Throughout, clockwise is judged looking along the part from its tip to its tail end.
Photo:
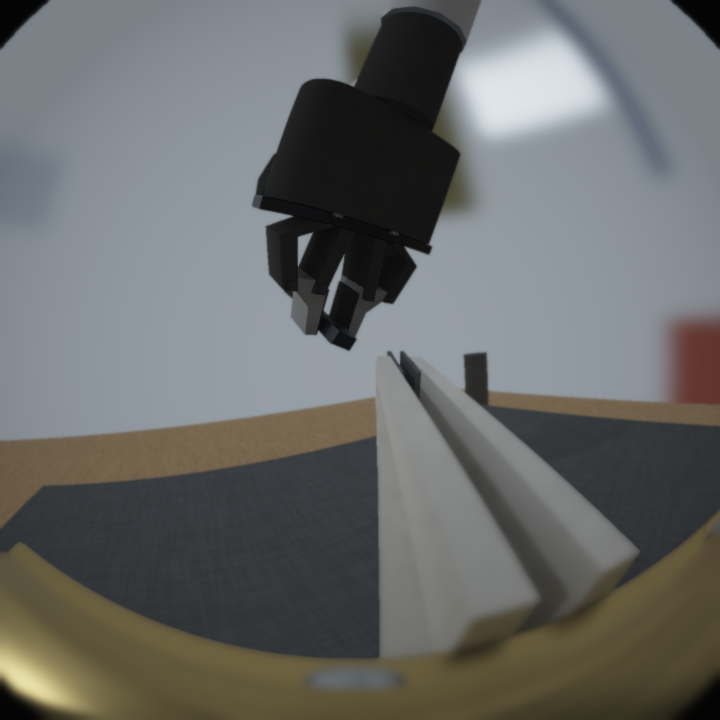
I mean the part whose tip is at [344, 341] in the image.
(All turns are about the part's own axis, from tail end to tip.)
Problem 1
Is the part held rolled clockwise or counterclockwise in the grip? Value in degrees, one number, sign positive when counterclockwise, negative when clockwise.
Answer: -18
